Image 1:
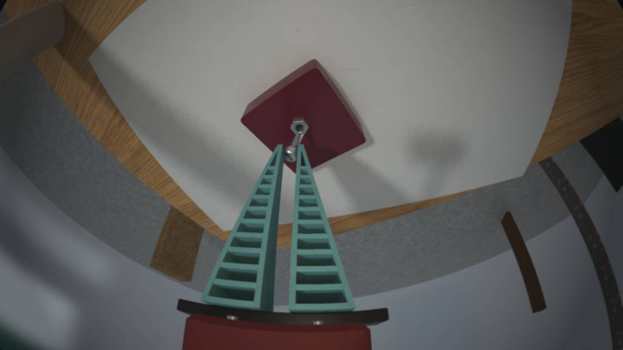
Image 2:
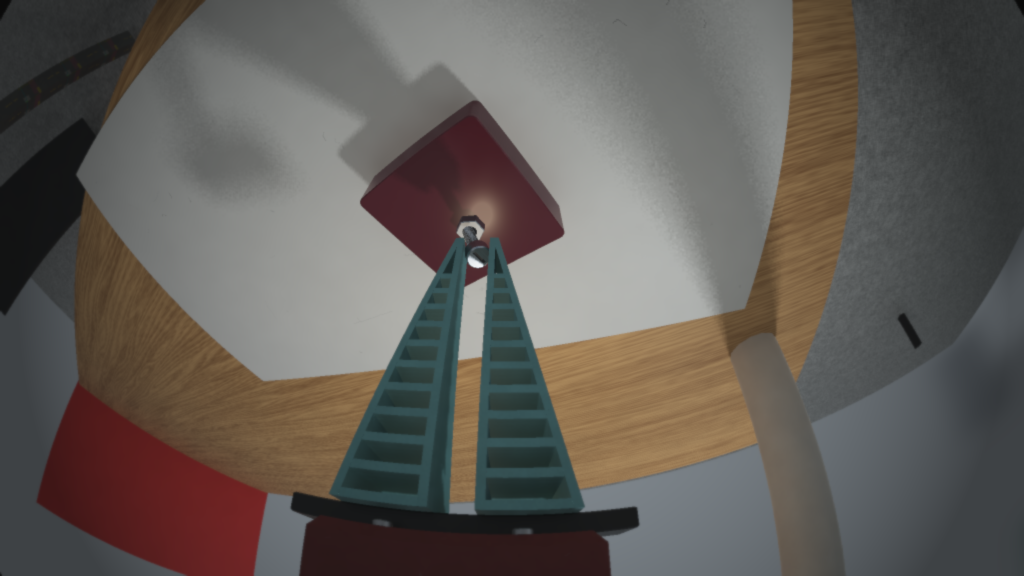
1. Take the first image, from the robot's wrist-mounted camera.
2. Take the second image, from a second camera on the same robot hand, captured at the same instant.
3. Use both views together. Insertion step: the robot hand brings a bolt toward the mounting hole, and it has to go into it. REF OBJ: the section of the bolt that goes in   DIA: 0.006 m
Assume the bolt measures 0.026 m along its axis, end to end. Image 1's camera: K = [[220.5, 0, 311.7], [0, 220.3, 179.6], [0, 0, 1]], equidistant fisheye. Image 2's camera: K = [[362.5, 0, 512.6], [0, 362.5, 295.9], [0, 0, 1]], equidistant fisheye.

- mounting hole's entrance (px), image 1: (299, 128)
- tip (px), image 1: (300, 134)
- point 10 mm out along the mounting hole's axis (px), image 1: (299, 135)
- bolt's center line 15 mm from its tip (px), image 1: (294, 147)
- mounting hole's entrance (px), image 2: (470, 231)
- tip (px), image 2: (467, 231)
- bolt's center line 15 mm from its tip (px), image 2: (474, 245)
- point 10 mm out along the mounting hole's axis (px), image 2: (468, 244)
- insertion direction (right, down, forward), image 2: [-0.01, -0.73, 0.68]
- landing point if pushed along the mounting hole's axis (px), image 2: (468, 226)
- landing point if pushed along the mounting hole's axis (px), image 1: (300, 131)

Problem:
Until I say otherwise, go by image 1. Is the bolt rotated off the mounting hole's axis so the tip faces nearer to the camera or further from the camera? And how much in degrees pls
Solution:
9.2° nearer

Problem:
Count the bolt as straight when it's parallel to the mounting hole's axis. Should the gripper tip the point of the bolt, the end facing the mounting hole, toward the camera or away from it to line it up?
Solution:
Away from it

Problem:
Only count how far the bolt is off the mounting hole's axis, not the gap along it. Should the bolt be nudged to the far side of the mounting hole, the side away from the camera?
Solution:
No

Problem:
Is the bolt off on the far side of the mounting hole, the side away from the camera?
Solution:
Yes

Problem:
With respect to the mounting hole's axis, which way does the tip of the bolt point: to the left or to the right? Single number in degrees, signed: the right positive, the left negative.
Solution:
16.3

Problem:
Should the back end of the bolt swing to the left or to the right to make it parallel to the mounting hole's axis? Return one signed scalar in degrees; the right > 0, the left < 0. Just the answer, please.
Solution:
16.3

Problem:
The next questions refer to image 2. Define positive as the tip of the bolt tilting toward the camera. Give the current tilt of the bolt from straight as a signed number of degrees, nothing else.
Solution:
-10.8

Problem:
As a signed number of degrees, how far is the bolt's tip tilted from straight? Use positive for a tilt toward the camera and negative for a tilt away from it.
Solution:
-10.8°
